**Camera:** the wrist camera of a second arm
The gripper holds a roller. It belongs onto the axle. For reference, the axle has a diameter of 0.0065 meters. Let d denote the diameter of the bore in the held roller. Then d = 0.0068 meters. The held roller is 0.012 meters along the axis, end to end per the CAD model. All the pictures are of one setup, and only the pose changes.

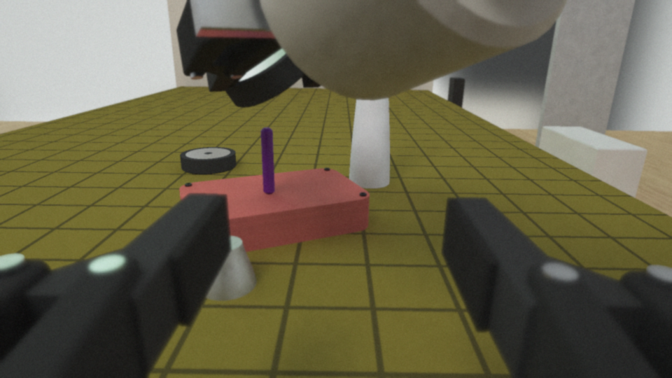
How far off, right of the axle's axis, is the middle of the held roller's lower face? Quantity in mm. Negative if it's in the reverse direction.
4
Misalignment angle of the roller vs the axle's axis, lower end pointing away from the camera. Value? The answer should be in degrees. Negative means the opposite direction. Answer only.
15
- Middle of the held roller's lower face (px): (273, 80)
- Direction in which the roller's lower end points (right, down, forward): [0.44, 0.71, 0.55]

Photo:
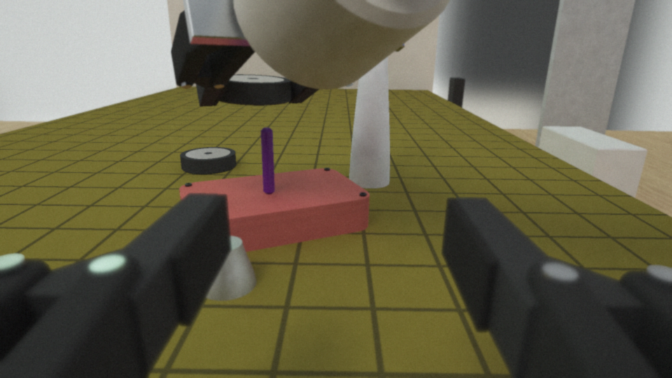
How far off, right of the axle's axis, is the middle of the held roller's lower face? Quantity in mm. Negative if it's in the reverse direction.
-7
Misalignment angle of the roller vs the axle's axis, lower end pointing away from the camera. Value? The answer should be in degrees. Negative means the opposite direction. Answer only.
2
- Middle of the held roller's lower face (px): (253, 99)
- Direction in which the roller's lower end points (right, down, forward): [-0.06, 0.94, 0.34]

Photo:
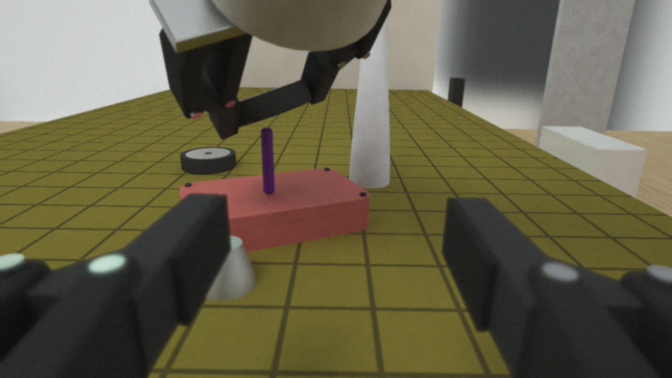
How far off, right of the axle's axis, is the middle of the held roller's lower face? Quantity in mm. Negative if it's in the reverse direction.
4
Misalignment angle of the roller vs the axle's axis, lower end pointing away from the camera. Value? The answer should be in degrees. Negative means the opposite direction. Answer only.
-6
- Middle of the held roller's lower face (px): (273, 113)
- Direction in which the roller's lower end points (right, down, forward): [0.32, 0.91, 0.26]

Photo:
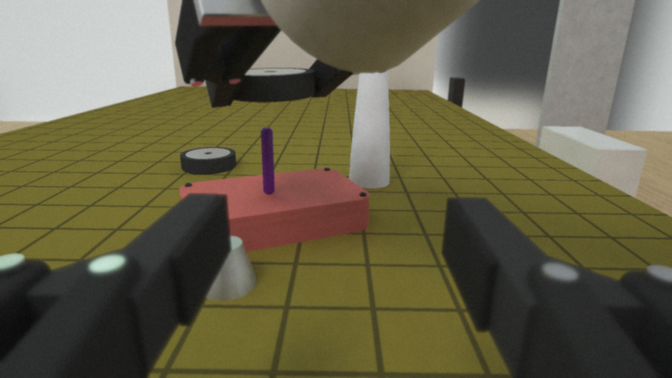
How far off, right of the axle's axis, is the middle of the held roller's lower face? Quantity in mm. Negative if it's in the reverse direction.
3
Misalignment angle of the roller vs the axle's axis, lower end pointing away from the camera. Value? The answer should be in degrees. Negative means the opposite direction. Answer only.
1
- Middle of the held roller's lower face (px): (271, 95)
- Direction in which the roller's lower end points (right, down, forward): [0.01, 0.94, 0.35]

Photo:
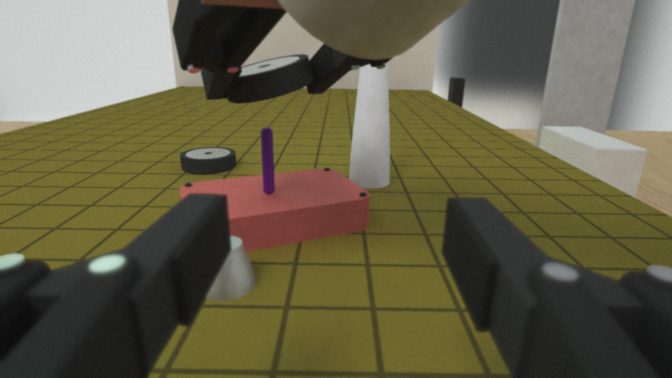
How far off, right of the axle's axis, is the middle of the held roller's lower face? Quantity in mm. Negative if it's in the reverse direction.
3
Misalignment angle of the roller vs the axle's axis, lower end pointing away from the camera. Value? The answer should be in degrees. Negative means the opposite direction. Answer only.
5
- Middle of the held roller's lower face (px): (271, 89)
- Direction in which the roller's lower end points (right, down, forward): [0.21, 0.88, 0.42]

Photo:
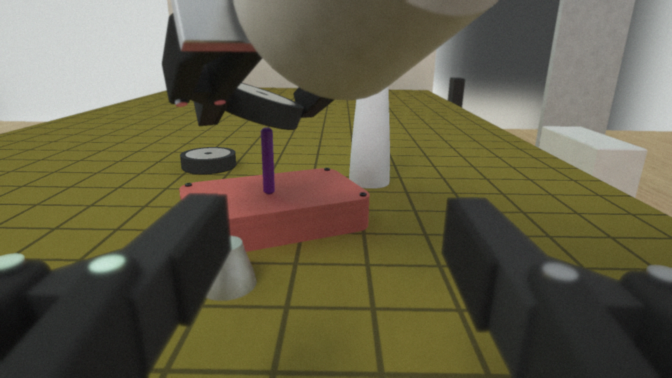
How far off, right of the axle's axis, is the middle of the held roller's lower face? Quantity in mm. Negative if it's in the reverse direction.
-5
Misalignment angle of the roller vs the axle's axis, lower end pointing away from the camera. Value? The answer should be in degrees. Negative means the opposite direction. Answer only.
0
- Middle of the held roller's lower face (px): (255, 115)
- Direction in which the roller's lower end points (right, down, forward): [-0.33, 0.91, 0.24]
